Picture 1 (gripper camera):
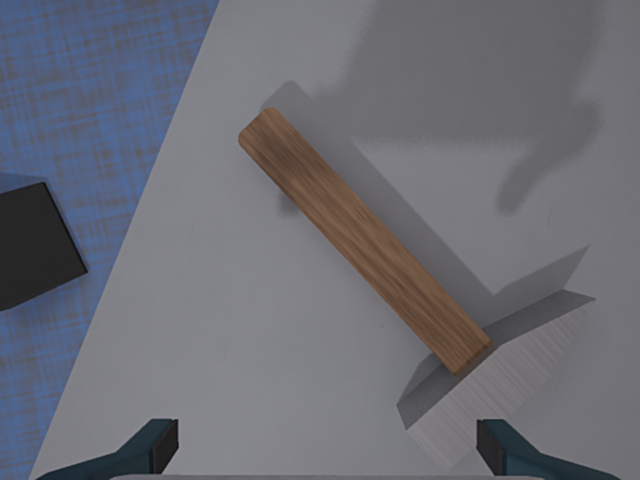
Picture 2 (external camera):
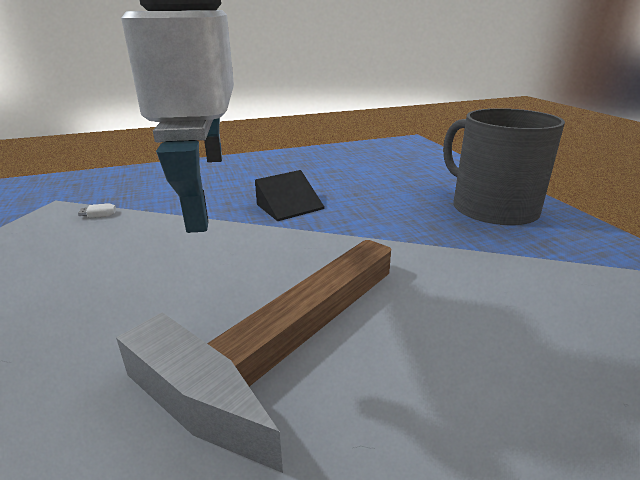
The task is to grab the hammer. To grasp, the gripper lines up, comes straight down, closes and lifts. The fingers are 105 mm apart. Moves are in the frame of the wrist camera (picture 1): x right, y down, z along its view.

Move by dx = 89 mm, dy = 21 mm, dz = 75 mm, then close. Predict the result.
It swings in the fingers, since they grip too far from its center of mass.
